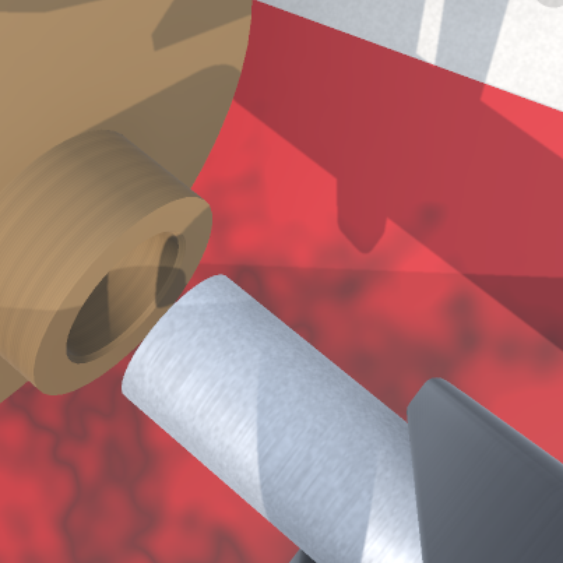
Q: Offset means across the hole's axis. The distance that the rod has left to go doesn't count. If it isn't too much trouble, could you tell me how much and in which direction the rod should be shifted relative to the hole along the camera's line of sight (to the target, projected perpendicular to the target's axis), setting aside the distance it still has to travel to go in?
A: 1 mm toward the camera
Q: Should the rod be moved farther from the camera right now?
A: No
